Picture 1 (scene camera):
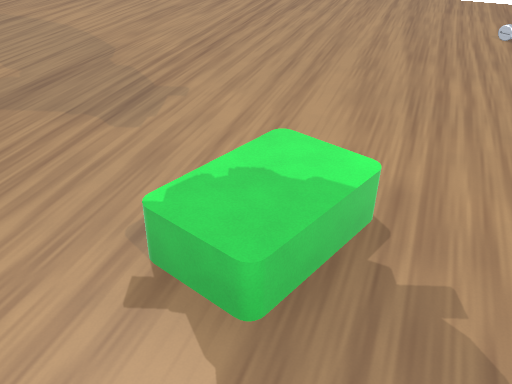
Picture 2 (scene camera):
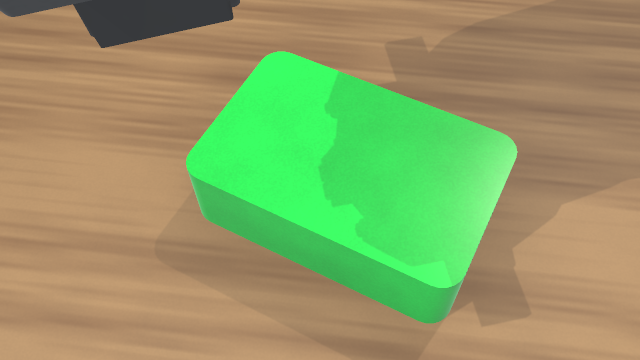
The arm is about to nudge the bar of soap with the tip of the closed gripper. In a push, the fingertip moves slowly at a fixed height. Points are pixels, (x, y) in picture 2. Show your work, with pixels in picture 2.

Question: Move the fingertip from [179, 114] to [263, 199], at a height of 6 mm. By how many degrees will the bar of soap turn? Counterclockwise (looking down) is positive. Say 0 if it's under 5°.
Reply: Center of mass: [350, 178]
Looking along the push, its line passes 24 mm right of the center of mass.
Pushing on the right turns it counterclockwise.
Answer: 31
